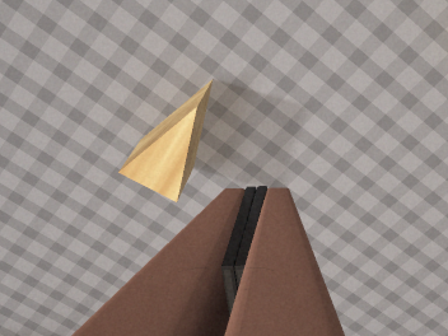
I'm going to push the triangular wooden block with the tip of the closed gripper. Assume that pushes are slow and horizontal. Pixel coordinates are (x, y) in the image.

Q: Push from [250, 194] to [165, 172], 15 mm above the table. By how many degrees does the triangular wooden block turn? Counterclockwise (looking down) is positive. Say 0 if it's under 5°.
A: -46

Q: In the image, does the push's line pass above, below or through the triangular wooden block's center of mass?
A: Below it

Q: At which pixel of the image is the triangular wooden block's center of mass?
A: [173, 145]

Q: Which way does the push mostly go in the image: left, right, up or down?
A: left
